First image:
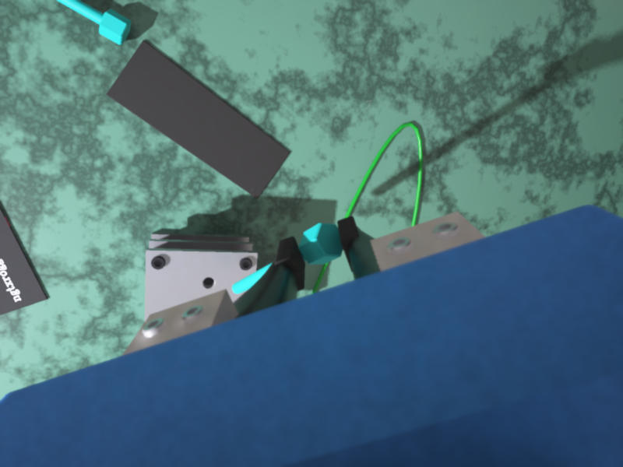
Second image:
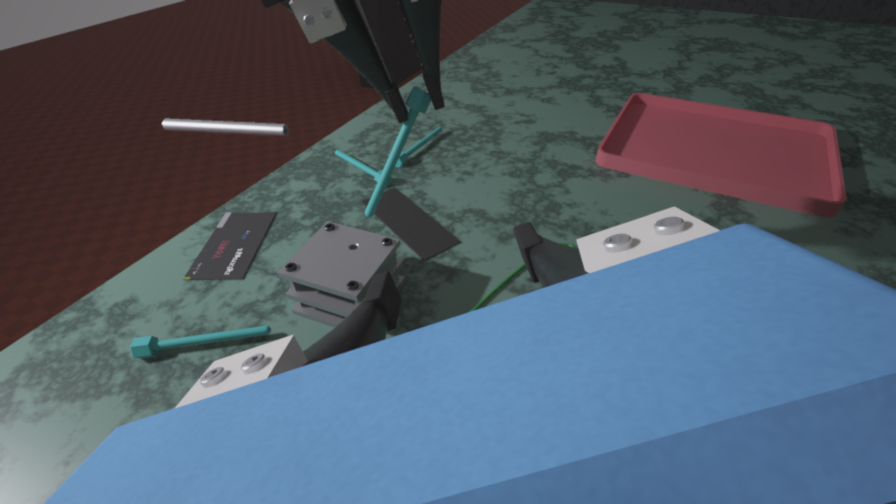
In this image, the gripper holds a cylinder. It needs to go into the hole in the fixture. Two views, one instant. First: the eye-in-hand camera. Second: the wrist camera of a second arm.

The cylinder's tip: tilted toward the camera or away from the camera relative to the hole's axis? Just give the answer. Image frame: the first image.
Away
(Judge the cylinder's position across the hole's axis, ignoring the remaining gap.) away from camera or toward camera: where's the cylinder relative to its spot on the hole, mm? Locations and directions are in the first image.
toward camera, 2 mm
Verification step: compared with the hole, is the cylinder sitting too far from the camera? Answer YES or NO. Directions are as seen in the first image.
NO
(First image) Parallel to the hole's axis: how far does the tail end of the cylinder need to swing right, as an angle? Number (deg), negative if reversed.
-23
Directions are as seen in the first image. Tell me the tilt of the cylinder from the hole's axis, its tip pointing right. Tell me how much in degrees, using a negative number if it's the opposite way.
-23
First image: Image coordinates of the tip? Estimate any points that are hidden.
(235, 289)
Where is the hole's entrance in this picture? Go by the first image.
(208, 282)
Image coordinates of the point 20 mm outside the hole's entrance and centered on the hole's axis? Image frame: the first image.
(210, 298)
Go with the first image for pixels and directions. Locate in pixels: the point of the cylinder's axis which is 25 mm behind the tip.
(260, 276)
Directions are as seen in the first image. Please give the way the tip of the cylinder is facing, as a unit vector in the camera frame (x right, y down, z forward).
[-0.54, 0.31, 0.78]
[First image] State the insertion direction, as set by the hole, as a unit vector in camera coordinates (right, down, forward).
[-0.27, -0.24, 0.93]
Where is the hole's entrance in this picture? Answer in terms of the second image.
(353, 246)
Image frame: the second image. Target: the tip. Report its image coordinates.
(367, 216)
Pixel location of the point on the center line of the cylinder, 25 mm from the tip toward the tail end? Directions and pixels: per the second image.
(385, 176)
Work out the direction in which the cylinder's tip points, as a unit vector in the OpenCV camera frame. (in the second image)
[-0.43, 0.86, 0.26]
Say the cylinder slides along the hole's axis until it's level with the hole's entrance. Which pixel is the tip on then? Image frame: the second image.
(373, 245)
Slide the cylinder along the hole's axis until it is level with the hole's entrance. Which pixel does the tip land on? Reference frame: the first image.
(231, 273)
